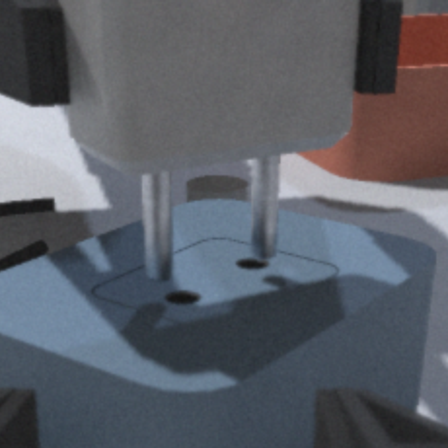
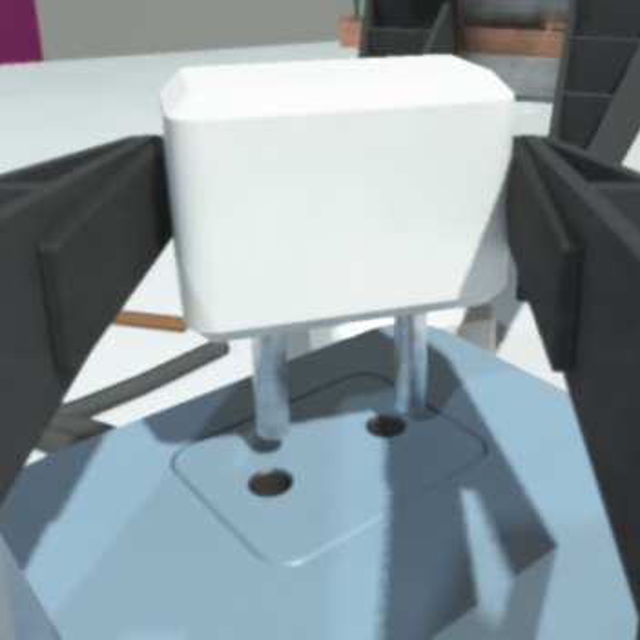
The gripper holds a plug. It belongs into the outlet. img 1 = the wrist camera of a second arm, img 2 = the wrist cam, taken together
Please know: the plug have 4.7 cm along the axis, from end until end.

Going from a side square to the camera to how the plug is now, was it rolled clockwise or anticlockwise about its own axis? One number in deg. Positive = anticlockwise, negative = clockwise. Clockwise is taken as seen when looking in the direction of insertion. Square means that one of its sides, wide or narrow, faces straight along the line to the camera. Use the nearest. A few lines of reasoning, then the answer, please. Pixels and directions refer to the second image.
Across its leading end, its midline runs from x=257, y=435 to x=424, y=405
Square to the camera, that would run from x=256, y=423 to x=428, y=416
So it's rolled about 13° anticlockwise
Final answer: 13

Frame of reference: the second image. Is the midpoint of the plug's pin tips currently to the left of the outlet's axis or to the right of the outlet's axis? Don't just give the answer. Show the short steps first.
Leading end at x=343, y=420, outlet at x=331, y=452
Gap along the axis ≈ 3.3 mm
Pushed straight in, it lands at x=343, y=440
Its miss has a component of 12.9 px to the right
Scale that way ≈ 7.45 px/mm
Offset = 12.9 / 7.45 = 1.7 mm
Final answer: right

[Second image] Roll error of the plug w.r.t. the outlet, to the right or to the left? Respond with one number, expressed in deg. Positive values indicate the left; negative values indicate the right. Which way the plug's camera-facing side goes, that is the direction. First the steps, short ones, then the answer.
Across its leading end, its midline runs from x=257, y=435 to x=424, y=405
Matched to the outlet, that would run from x=270, y=454 to x=407, y=390
So it's rolled about 23° to the left
Final answer: 23

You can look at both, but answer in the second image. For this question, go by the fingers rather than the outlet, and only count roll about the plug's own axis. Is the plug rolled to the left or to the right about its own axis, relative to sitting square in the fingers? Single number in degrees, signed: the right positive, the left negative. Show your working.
Across its leading end, its midline runs from x=257, y=435 to x=424, y=405
Square in the fingers, that would run from x=257, y=420 to x=429, y=420
So it's rolled about 18° to the right
Final answer: 18

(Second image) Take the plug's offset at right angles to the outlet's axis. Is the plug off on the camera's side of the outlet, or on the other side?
the other side

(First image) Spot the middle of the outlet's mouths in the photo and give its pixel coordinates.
x=219, y=279

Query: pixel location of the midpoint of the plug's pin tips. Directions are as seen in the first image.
x=213, y=266

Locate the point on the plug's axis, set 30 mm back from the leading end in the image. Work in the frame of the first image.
x=212, y=65

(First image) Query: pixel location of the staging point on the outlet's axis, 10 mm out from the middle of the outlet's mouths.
x=219, y=219

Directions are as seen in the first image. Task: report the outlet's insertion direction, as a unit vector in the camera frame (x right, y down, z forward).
[-0.01, 0.85, 0.53]

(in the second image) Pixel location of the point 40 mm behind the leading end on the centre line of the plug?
x=336, y=132

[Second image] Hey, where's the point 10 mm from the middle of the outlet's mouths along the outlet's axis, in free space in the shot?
x=329, y=387

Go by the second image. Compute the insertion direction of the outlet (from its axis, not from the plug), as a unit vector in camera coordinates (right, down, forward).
[0.00, 0.95, 0.32]

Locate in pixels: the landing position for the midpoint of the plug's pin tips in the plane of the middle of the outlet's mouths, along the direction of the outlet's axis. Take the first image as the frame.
x=213, y=286
